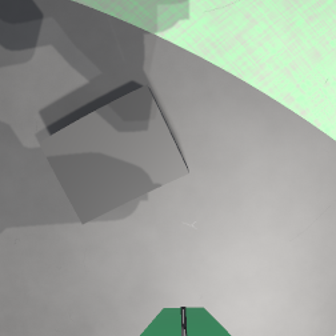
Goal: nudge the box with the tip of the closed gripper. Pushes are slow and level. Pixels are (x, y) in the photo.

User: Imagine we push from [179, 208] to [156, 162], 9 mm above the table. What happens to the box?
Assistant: It slides, and turns counterclockwise by about 10° (seen from above).
